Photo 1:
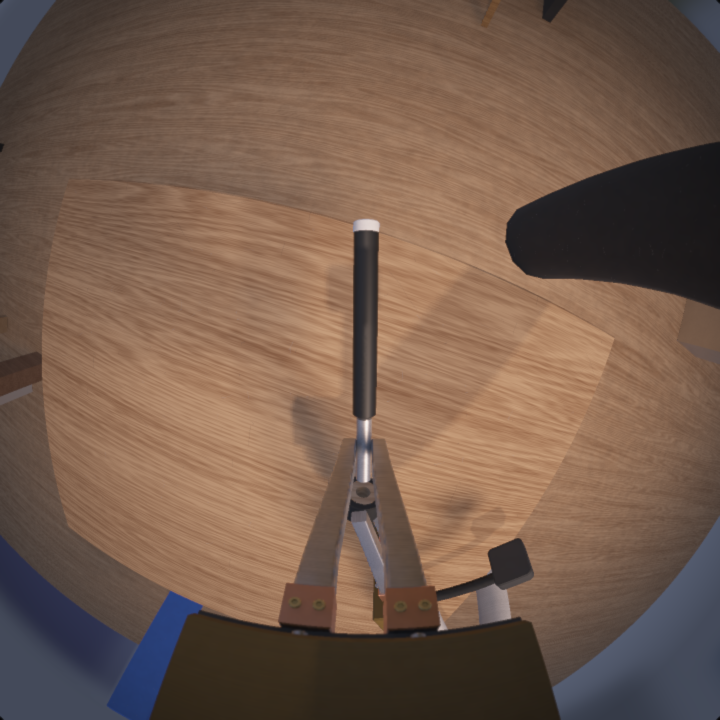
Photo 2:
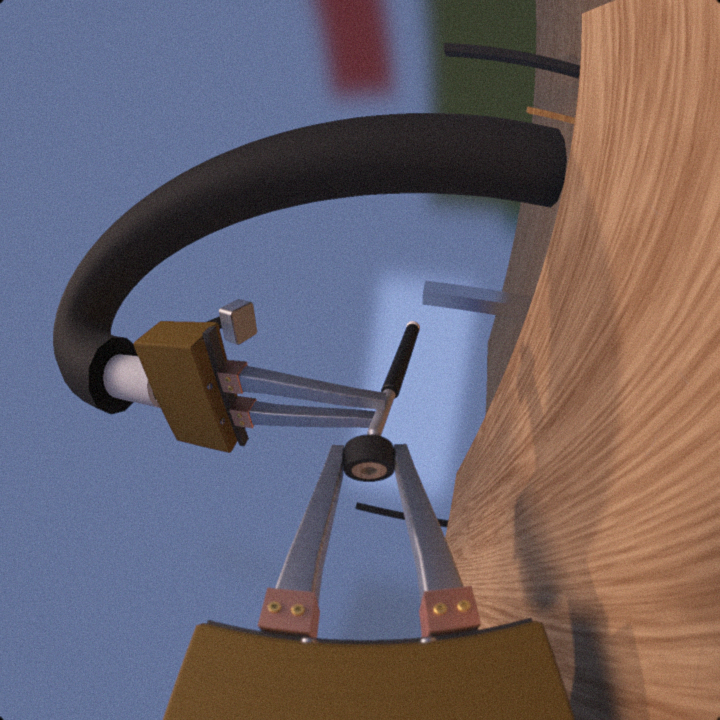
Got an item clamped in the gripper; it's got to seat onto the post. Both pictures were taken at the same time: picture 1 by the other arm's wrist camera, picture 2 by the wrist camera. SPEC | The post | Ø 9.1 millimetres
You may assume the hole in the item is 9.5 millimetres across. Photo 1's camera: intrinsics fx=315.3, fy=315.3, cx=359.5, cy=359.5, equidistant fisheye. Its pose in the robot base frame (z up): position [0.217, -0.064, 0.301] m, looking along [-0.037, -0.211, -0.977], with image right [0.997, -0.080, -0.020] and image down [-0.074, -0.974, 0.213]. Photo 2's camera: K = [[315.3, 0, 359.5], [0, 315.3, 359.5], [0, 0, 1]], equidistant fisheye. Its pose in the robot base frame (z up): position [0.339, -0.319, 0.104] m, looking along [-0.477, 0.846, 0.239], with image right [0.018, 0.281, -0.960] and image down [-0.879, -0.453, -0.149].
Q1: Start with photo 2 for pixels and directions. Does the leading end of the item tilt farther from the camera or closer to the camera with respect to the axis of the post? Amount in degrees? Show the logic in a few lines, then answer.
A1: Leading end at x=369, y=447
10 mm back along its center line: x=369, y=461
If it were straight, that would be at x=364, y=459
The difference has a component of 0.8 px farther from the camera
At about 1.02 px/mm, that's 0.8 / 1.02 = 0.8 mm
Its tail end leans asin(0.8 / 10) = 5° that way, so its leading end points closer to the camera
=> Closer, 5 degrees
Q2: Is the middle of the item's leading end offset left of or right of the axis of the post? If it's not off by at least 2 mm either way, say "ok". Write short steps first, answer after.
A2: Leading end at x=369, y=447, post at x=372, y=437
Gap along the axis ≈ 8.7 mm
Pushed straight on, it lands at x=372, y=437
Its miss has a component of 0.0 px left
Scale that way ≈ 1.62 px/mm
Offset = 0.0 / 1.62 = 0.0 mm
=> ok
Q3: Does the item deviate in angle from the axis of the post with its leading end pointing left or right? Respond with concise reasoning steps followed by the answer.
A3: Leading end at x=369, y=447
10 mm back along its center line: x=369, y=461
If it were straight, that would be at x=364, y=459
The difference has a component of 5.4 px right
At about 1.73 px/mm, that's 5.4 / 1.73 = 3.1 mm
Its tail end leans asin(3.1 / 10) = 18° that way, so its leading end points left
=> Left
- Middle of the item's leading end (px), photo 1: x=363, y=491
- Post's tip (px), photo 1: x=363, y=480
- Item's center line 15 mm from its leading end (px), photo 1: x=359, y=505
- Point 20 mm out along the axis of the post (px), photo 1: x=362, y=505
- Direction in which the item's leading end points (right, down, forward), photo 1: [0.15, -0.87, -0.47]
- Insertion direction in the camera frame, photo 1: [0.01, -0.98, -0.20]
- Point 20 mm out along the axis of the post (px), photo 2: x=363, y=461
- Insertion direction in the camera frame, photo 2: [0.30, -0.53, 0.80]
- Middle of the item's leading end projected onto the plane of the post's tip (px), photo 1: x=363, y=480
